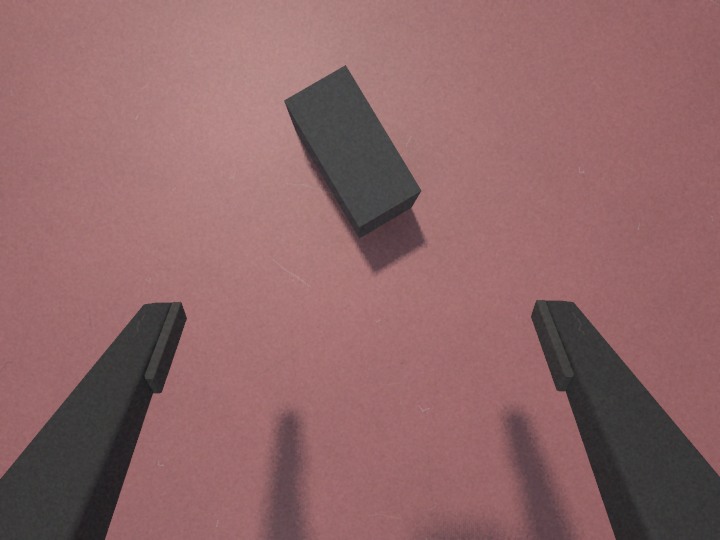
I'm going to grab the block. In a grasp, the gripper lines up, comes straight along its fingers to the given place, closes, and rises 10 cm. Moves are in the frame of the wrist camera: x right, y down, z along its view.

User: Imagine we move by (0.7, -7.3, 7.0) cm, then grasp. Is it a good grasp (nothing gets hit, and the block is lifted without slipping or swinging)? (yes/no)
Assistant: yes

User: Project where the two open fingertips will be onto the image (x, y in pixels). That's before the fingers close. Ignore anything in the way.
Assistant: (267, 102) and (488, 101)

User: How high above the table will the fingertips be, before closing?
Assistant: 3.1 cm

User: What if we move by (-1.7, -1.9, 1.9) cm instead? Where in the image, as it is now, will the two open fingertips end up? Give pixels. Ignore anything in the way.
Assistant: (148, 234) and (450, 233)

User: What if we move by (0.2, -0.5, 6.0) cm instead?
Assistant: (249, 283) and (481, 282)

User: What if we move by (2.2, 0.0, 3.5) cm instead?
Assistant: (294, 300) and (564, 299)

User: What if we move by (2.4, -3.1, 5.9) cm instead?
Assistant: (308, 210) and (543, 209)

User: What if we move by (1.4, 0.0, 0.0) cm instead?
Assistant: (244, 309) and (592, 307)

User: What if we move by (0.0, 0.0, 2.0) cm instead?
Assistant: (209, 303) and (508, 302)

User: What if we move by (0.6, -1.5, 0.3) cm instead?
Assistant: (211, 248) and (552, 246)

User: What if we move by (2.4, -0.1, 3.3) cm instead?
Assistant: (299, 298) and (573, 297)
